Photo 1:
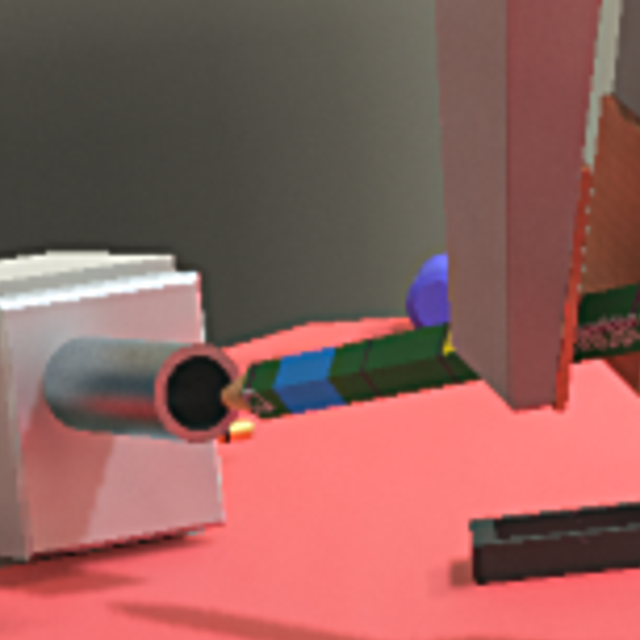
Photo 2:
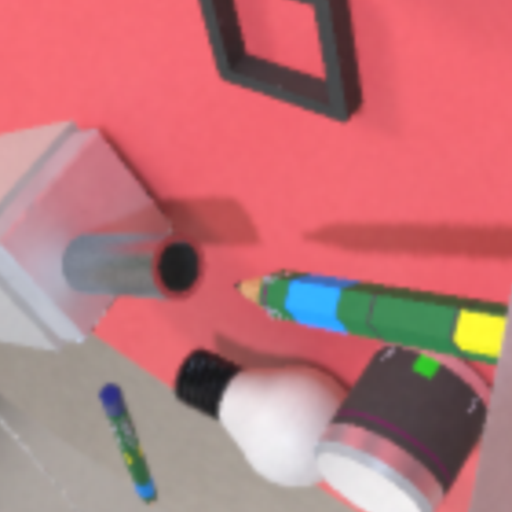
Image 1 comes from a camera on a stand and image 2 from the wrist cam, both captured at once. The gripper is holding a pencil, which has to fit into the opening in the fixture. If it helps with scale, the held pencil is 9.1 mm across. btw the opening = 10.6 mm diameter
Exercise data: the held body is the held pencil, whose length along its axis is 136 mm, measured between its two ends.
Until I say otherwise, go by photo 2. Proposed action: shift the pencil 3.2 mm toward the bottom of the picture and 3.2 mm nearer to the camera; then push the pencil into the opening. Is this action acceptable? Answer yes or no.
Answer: No. That move goes the wrong way. Swing the pencil's back end 3° toward the top of the picture and 7° further from the camera, pivoting on its leading end. Move the pencil 3.2 mm toward the top of the picture and 3.2 mm nearer to the camera. Then push it straight in.
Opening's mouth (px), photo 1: (199, 393)
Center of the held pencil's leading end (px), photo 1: (217, 399)
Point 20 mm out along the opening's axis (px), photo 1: (260, 398)
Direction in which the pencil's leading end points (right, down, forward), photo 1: [-0.46, -0.01, 0.89]
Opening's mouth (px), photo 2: (179, 266)
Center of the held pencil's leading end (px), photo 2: (235, 285)
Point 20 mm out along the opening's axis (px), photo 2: (236, 269)
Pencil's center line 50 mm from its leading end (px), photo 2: (392, 314)
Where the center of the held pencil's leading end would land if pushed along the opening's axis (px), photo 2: (190, 283)
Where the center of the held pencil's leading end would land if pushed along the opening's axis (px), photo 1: (169, 395)
